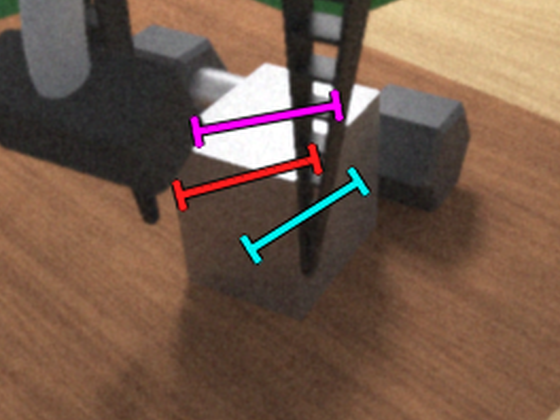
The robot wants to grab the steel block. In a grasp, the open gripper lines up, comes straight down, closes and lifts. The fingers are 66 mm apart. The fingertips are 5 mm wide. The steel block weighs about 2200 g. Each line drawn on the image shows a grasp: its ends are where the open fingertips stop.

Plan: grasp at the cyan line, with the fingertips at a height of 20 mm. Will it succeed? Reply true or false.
false
